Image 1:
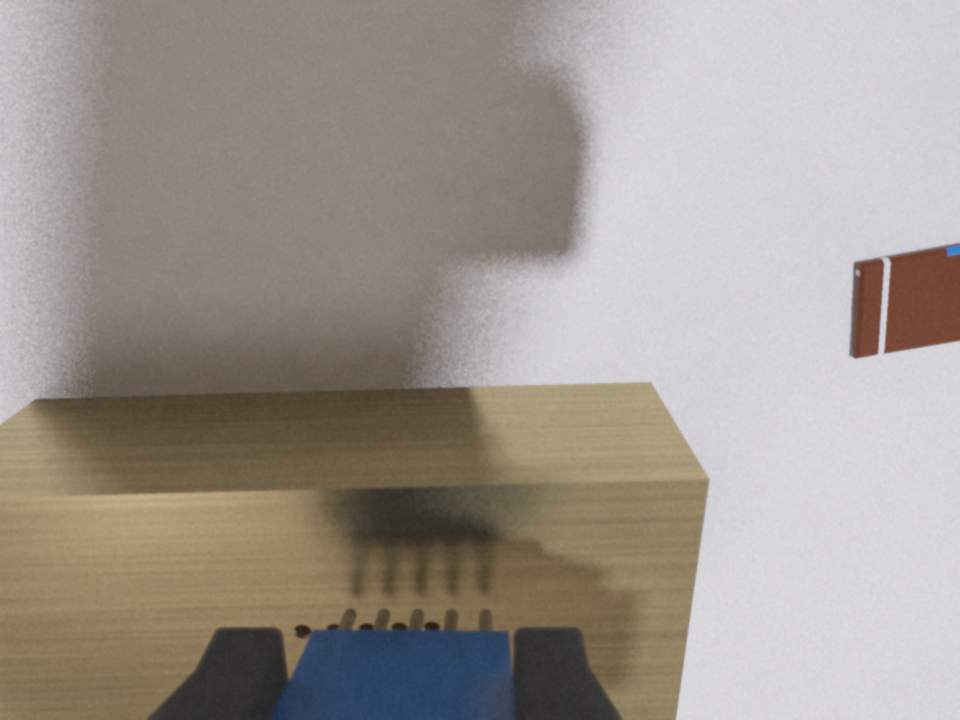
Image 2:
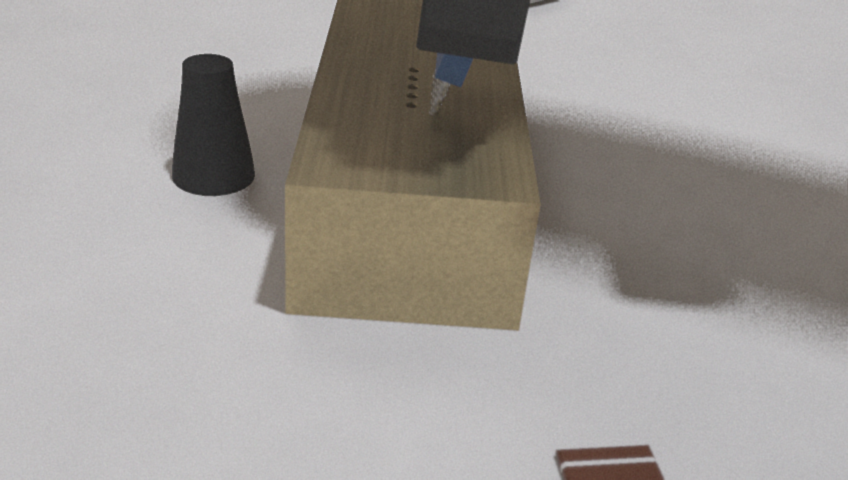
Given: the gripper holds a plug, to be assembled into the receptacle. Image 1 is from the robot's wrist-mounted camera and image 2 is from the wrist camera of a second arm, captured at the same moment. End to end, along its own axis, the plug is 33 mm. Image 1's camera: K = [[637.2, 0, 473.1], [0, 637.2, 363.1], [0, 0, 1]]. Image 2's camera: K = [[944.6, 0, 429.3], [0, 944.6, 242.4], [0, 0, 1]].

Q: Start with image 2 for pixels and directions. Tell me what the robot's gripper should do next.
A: Tilt the plug's back end 16° left, pivoting on its leading end. Move the plug 5 mm left and 8 mm to the far side. Then slide it straight in.
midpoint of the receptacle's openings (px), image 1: (367, 630)
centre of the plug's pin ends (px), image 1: (417, 614)
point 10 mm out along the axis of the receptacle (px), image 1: (356, 685)
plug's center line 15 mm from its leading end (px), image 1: (406, 676)
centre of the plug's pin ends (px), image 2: (434, 94)
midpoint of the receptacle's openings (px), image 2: (412, 86)
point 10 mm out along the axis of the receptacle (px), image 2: (415, 47)
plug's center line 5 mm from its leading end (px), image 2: (442, 76)
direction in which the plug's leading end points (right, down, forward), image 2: [-0.35, 0.78, 0.52]
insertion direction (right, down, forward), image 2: [-0.08, 0.83, 0.55]
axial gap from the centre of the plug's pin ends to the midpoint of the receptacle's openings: 2 mm
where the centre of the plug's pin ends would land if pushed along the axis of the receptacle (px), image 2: (434, 103)
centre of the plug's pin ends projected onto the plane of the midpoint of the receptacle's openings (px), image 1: (419, 603)
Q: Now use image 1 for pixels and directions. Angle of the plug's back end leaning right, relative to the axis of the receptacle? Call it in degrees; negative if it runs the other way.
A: -3
